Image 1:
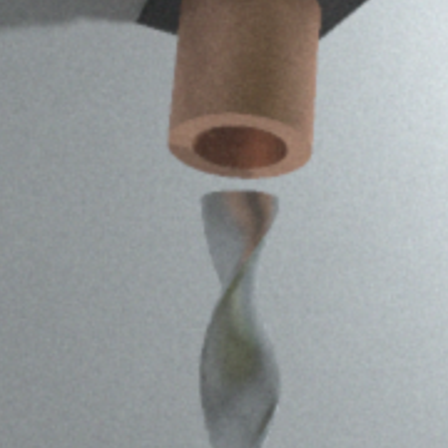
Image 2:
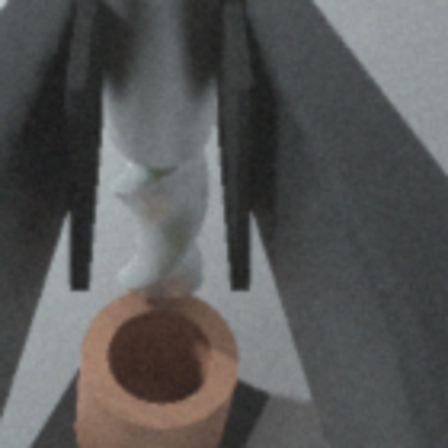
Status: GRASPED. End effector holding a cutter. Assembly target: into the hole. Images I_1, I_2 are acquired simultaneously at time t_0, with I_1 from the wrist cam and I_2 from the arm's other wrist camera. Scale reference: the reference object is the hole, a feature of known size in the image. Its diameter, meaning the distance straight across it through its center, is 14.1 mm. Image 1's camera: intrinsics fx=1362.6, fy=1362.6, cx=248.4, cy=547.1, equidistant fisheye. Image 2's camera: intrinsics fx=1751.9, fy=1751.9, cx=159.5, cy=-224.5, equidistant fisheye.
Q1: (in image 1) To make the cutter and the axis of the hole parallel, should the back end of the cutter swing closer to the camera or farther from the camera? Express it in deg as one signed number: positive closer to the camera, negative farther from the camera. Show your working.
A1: If it were straight, the cutter would be seen about 65° from end-on
It's seen about 59° from end-on
Its back end leans 65 - 59 = 6° closer to the camera, so its leading end points farther from the camera
Answer: -6

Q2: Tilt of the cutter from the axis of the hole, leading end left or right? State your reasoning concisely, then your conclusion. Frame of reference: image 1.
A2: Leading end at x=240, y=199
30 mm back along its center line: x=240, y=380
If it were straight, that would be at x=226, y=387
The difference has a component of 13.6 px right
At about 6.98 px/mm, that's 13.6 / 6.98 = 1.9 mm
Its back end leans asin(1.9 / 30) = 4° that way, so its leading end points left
Answer: Left

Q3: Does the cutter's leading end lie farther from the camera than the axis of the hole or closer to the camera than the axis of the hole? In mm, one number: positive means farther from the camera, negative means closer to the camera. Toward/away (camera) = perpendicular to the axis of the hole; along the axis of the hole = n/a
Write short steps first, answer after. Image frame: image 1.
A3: Image 1: leading end at x=240, y=199, hole at x=239, y=147
Image 2: leading end at x=160, y=279, hole at x=160, y=356
Let g be the gap along the axis, d the offset away from image 1's camera, and s the offset to the right in image 1
s ≈ 0.6 mm
In image 1 it looks 7.8 mm out along the axis: 0.89 g + 0.45 d = 7.8
In image 2 it looks 10.3 mm out along the axis: 0.44 g + 0.89 d - 0.1 s = 10.3
Solving: g = 3.8 mm, d = 9.7 mm
Answer: +9.7
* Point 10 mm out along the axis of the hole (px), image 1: x=235, y=209
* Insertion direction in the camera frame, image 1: [0.07, -0.98, 0.17]
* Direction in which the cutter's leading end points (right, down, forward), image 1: [0.00, -0.96, 0.28]
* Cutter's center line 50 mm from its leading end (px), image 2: x=160, y=112
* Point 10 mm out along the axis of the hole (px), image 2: x=165, y=323
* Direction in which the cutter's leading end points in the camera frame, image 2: [0.00, 0.62, 0.79]
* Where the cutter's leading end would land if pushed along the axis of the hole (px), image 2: x=158, y=292
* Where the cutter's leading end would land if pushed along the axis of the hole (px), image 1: x=241, y=176
